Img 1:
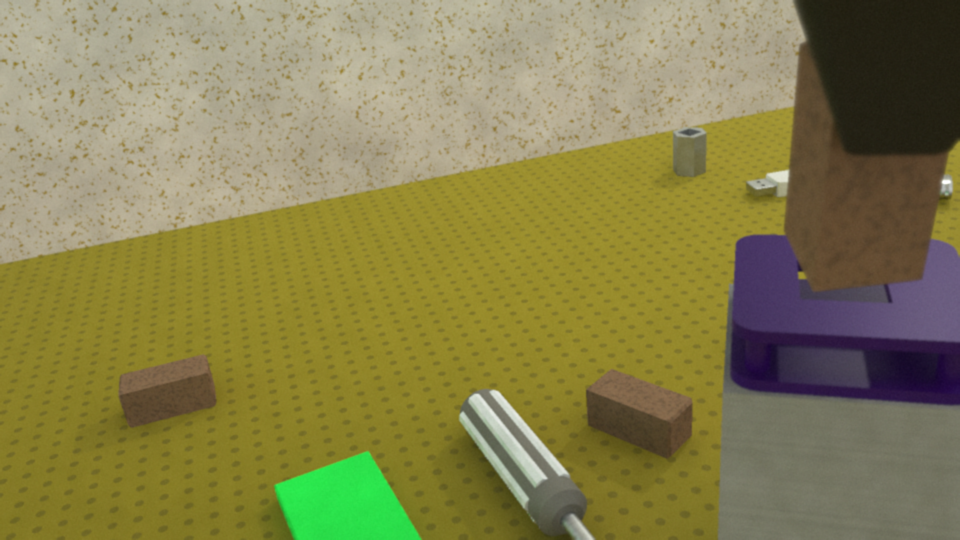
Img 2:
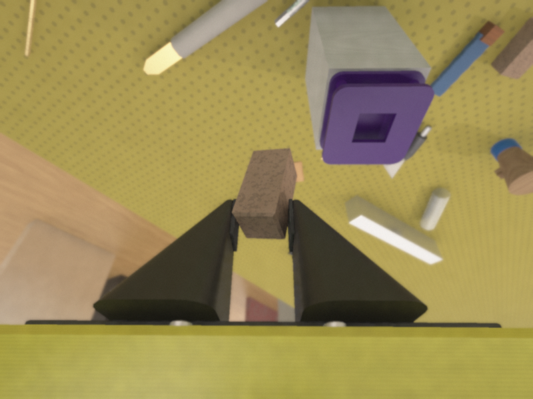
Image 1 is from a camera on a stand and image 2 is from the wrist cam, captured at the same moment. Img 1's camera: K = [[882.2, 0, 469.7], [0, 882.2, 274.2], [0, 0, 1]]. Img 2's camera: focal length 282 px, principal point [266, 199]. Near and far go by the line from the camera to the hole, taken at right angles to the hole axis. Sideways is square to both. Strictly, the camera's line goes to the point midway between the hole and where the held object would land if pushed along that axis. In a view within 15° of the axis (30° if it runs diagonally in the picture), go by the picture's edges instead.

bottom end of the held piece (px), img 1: [848, 258]
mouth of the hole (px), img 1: [842, 281]
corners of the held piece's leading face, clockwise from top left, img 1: [790, 238], [878, 228], [911, 281], [816, 291]
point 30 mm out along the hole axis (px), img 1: [855, 148]
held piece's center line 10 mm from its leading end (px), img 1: [856, 205]
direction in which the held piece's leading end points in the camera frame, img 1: [0.15, 0.78, 0.61]
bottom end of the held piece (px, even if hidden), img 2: [276, 162]
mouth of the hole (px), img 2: [373, 128]
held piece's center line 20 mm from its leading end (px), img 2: [266, 197]
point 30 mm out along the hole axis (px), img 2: [388, 170]
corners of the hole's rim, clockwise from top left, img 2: [359, 113], [396, 113], [385, 142], [351, 142]
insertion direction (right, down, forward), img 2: [0.01, -0.77, 0.63]
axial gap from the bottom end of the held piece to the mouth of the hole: 3.0 cm
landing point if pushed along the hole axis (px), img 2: [275, 120]
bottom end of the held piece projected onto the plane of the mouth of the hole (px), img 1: [832, 415]
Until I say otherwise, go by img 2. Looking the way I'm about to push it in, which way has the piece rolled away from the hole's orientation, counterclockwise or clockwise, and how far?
Counterclockwise, 15°.
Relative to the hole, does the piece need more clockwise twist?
Yes.
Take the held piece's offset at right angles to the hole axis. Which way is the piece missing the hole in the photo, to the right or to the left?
It's missing it to the left.
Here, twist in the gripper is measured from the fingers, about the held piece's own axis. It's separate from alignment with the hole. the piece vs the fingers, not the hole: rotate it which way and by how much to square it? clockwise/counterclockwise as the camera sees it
clockwise, 15°
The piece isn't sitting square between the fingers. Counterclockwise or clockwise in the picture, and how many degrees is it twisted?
Counterclockwise, 15°
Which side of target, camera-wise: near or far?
Near.
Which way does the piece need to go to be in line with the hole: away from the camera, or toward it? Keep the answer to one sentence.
It needs to go away from the camera.
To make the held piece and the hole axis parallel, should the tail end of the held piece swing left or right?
right
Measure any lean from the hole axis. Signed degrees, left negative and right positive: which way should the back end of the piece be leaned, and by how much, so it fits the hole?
+11°
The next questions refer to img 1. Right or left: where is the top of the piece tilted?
right
